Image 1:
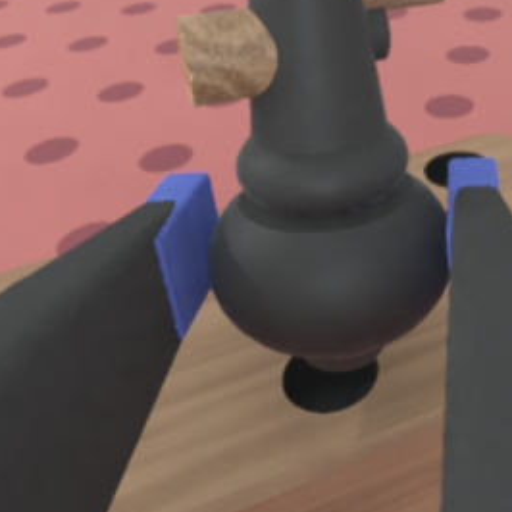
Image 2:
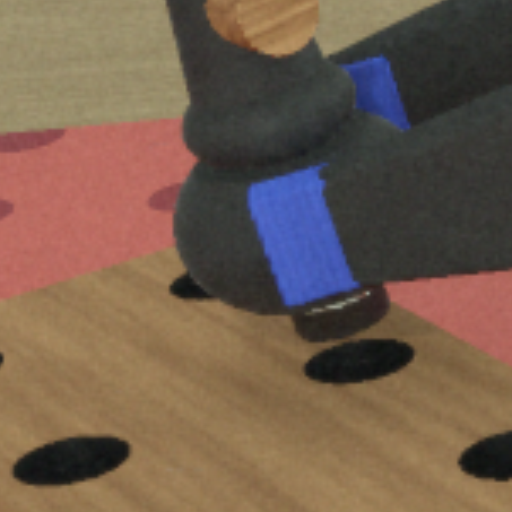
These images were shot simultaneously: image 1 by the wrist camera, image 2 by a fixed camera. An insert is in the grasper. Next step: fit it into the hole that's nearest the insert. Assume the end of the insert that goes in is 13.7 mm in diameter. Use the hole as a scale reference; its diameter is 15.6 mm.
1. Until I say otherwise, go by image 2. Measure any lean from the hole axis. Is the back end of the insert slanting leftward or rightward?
It slants leftward.

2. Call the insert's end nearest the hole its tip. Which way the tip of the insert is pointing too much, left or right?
It points too much to the right.

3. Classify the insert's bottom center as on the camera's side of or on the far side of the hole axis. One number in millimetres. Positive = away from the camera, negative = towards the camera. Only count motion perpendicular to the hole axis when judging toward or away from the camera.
2.7

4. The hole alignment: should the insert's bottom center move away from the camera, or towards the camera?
towards
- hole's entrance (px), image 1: (330, 372)
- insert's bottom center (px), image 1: (343, 344)
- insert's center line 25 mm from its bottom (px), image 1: (327, 202)
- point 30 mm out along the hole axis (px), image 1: (302, 224)
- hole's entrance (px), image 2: (359, 360)
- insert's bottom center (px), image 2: (344, 320)
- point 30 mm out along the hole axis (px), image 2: (322, 159)
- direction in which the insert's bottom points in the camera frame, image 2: [0.23, 0.87, 0.44]
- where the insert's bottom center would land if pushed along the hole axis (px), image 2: (351, 355)
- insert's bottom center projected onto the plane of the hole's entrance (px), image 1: (347, 367)
